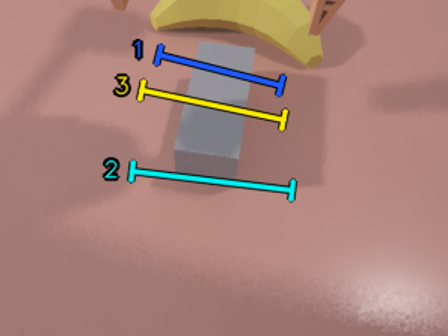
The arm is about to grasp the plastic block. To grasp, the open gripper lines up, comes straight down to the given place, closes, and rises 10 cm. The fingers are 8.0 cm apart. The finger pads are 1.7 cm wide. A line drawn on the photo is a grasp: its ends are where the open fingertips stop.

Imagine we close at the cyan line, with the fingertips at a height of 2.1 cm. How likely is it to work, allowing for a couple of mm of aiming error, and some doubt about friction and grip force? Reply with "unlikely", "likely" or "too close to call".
unlikely
